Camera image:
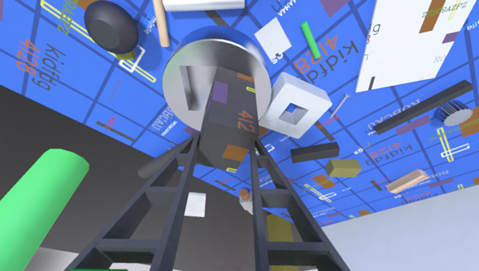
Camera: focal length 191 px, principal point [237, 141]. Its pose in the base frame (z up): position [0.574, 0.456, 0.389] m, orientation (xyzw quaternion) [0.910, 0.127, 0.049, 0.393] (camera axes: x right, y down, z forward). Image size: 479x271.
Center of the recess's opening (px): [202, 90]
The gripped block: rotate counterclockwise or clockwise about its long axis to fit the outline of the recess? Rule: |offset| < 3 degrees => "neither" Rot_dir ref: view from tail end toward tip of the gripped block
Counterclockwise
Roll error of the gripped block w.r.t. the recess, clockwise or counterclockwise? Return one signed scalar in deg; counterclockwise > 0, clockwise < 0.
-19
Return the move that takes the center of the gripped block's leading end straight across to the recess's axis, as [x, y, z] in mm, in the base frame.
[-20.8, -3.2, 0.0]
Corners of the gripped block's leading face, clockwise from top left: [217, 65], [254, 78], [236, 116], [205, 107]
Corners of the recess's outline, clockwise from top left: [179, 65], [219, 66], [222, 111], [188, 110]
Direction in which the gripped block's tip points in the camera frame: [0.01, -0.73, 0.69]
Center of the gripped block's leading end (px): [228, 93]
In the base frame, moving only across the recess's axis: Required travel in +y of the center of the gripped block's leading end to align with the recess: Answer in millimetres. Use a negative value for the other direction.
-3
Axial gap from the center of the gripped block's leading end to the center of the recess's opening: 0 mm
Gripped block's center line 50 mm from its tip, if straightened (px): [224, 136]
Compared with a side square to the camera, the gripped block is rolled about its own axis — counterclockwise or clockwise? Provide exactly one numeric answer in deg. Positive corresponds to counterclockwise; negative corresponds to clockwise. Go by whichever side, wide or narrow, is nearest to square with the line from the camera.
-14
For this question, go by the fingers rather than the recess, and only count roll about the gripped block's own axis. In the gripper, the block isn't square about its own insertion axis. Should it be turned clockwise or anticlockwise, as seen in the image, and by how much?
anticlockwise, 19°
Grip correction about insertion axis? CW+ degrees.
-19°
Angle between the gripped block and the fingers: 6 degrees
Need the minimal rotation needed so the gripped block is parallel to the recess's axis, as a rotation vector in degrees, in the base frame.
[0, 0, 0]
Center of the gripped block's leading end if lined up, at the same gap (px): [202, 90]
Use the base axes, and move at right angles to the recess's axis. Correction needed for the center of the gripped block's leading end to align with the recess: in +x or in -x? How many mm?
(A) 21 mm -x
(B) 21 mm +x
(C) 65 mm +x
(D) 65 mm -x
A
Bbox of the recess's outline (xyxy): [179, 65, 222, 111]
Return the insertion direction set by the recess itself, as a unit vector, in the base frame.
[0.00, 0.00, -1.00]
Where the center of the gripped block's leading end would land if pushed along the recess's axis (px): [228, 93]
